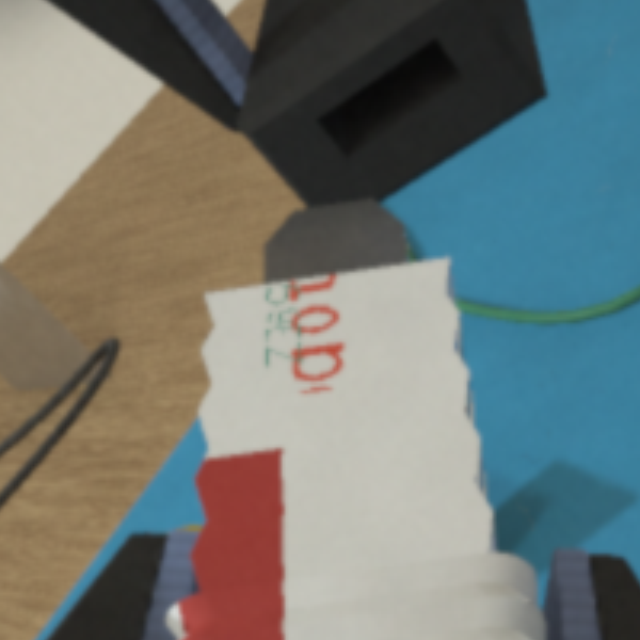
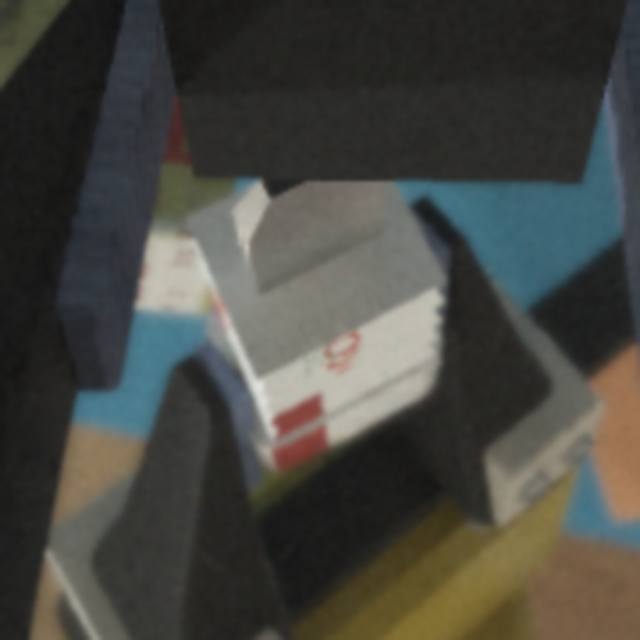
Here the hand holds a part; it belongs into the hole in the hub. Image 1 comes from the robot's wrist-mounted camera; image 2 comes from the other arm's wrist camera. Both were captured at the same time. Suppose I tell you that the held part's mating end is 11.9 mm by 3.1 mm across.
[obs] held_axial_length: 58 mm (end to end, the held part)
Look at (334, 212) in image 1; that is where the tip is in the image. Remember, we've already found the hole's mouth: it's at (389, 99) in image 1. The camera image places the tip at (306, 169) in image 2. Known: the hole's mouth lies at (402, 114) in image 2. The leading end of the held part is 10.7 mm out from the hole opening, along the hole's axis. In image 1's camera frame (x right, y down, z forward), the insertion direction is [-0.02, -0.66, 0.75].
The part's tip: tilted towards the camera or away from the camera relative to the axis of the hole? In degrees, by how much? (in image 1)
towards, 6°

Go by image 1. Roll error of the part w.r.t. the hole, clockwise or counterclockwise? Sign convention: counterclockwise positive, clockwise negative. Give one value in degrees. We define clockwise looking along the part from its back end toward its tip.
-28

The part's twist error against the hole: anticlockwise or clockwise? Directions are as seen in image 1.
The twist error is clockwise.

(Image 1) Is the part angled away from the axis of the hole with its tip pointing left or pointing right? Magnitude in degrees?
left, 5°

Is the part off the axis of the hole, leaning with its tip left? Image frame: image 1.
yes

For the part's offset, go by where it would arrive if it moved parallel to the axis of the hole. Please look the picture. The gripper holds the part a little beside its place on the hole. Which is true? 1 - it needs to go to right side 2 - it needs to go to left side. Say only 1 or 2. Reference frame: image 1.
1

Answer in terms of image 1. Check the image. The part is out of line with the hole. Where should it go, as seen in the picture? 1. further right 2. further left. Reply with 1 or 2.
1

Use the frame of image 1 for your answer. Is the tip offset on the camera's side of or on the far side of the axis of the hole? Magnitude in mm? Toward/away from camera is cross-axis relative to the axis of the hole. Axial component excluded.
far side, 5.9 mm

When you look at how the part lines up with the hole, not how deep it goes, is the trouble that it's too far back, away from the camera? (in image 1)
Yes

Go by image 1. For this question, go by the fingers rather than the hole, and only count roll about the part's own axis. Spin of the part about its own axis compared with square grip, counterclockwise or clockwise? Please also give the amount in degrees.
counterclockwise, 10°
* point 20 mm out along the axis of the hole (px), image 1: (388, 210)
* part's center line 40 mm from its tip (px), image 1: (359, 583)
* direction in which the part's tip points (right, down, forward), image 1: [-0.09, -0.74, 0.66]
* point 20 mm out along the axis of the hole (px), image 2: (398, 248)
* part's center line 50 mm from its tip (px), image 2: (325, 347)
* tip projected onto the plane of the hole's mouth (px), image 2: (301, 91)
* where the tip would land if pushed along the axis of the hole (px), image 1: (339, 155)

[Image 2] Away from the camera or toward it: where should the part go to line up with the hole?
Toward it

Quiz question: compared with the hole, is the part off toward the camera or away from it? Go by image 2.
Away from it

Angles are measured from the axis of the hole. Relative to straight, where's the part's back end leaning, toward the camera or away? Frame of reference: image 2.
It's leaning away from the camera.

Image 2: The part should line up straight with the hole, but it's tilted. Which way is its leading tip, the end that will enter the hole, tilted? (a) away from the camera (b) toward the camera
b
